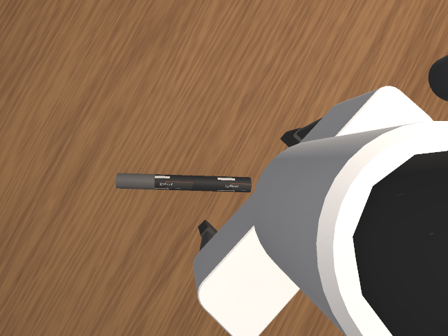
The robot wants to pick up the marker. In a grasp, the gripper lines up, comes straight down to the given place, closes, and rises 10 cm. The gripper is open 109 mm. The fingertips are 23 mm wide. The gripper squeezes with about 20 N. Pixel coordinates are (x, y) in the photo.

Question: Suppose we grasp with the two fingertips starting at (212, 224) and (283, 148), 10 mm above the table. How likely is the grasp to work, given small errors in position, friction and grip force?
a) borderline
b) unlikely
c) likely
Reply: a
